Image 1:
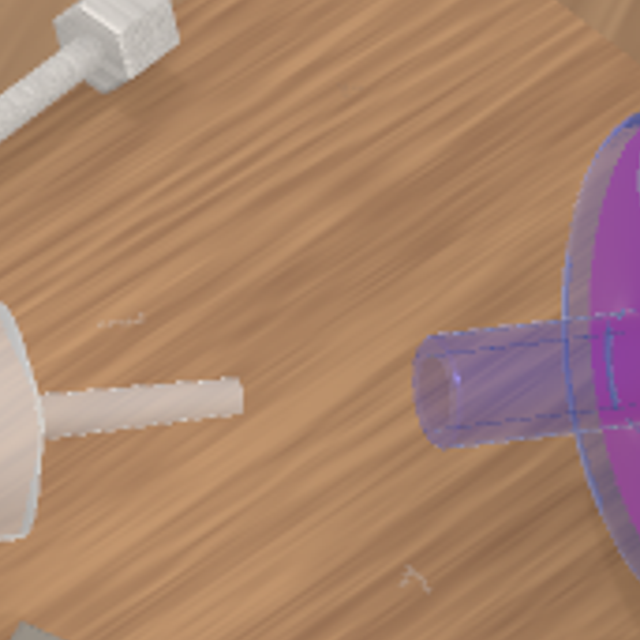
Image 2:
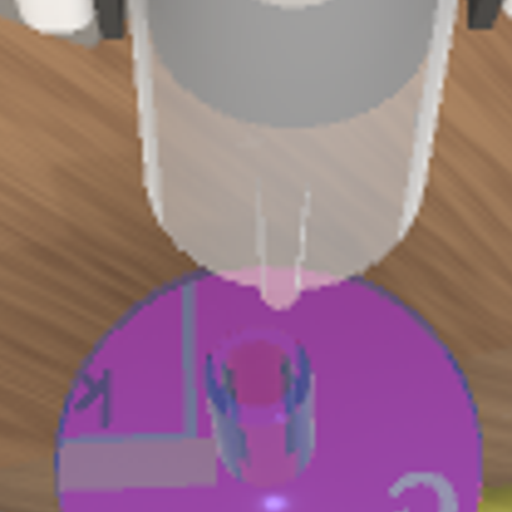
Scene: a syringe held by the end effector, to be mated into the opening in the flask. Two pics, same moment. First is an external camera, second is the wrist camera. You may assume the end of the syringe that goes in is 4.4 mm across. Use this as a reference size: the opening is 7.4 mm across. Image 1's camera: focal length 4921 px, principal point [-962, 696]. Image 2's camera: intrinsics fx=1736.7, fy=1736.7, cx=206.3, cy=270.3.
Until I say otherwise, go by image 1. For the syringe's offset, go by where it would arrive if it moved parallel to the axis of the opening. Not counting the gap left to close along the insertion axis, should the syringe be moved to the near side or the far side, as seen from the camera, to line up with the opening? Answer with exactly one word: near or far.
near
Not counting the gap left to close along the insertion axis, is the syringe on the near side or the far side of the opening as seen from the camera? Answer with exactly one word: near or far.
far
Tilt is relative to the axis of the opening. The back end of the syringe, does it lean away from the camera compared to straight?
Yes
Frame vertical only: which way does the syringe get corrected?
Toward the bottom
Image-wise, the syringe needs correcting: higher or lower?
Lower
